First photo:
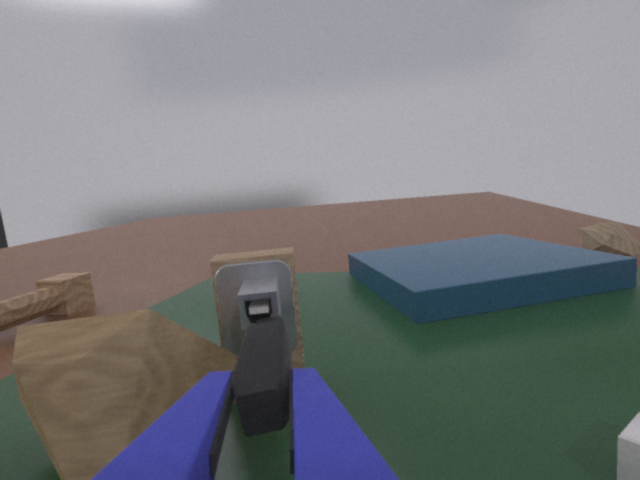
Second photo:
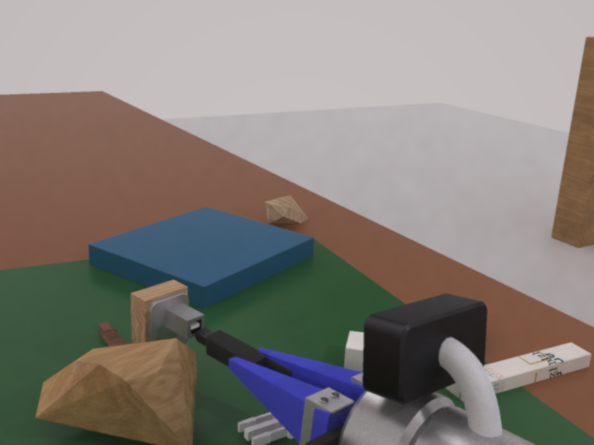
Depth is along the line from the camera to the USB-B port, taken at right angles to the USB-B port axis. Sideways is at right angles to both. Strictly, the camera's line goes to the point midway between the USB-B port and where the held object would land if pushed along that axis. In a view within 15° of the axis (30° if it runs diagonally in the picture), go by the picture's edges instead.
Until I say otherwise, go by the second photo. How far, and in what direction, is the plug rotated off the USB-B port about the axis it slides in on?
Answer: 5.6 degrees counterclockwise
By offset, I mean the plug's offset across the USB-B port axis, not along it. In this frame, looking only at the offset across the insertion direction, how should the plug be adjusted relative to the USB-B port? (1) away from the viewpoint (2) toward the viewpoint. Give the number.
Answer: 2
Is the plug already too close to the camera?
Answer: No
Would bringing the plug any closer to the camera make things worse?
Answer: No
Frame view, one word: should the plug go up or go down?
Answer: up
